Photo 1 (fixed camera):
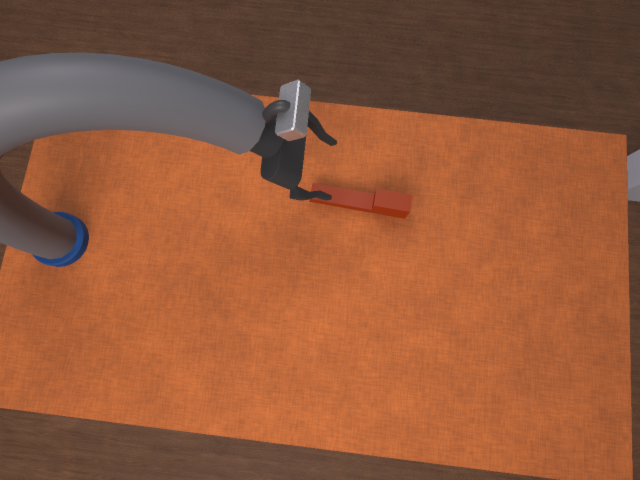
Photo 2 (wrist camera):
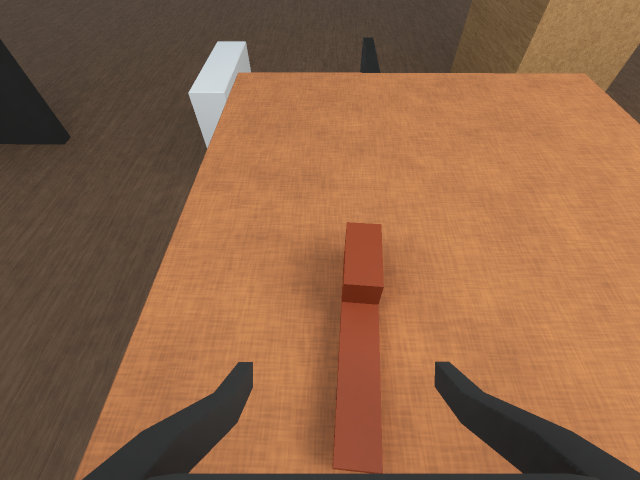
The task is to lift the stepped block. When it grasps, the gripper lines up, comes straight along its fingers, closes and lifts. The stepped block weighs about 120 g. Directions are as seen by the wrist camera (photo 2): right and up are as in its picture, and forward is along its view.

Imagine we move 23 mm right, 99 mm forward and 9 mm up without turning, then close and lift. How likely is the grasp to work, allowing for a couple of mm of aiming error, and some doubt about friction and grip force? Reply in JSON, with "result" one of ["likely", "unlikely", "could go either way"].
{"result": "could go either way"}
